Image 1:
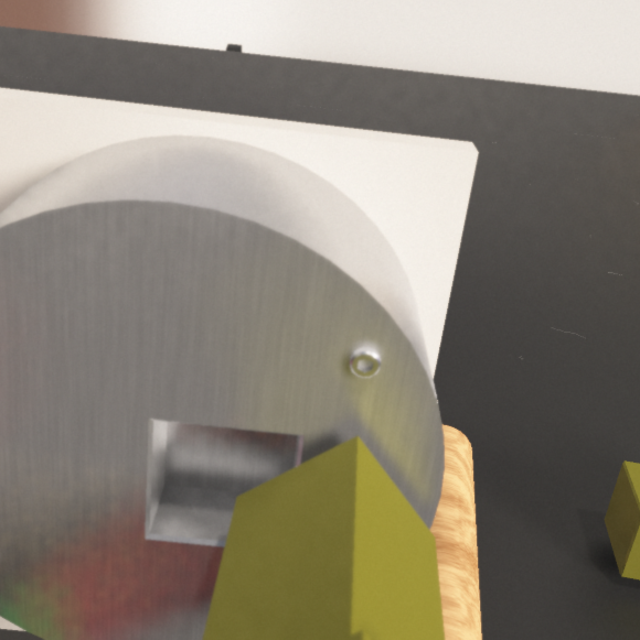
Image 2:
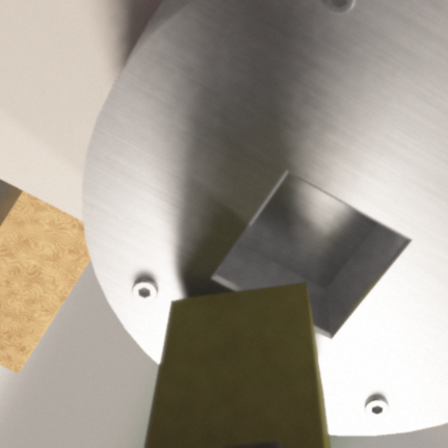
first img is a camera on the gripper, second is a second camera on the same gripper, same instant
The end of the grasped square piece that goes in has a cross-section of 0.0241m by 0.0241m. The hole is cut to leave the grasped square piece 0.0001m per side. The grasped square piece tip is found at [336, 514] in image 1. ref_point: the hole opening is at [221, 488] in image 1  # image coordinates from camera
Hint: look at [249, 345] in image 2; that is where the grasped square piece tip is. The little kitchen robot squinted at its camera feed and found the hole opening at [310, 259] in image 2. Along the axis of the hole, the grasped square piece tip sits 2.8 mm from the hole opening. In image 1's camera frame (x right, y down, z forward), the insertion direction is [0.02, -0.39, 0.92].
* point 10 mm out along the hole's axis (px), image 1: [213, 531]
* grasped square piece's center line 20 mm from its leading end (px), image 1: [329, 611]
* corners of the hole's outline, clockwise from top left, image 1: [152, 422], [299, 438], [285, 550], [148, 536]
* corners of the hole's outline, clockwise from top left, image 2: [288, 174], [407, 240], [330, 336], [216, 277]
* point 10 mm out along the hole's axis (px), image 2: [313, 295]
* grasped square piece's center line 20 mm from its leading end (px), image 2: [248, 431]
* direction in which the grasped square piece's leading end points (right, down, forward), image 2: [0.01, -0.32, 0.95]
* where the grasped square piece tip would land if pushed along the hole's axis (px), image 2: [249, 334]
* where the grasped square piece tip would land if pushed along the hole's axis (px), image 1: [336, 503]

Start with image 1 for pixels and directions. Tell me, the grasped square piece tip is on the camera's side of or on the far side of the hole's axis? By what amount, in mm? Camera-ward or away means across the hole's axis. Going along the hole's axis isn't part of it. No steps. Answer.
far side, 0.8 mm

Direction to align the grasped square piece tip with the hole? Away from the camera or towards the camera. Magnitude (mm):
towards, 0.8 mm

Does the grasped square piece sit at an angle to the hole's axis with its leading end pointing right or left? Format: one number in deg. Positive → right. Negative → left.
3

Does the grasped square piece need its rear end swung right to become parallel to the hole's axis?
yes

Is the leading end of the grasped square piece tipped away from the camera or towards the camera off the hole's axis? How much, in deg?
0°
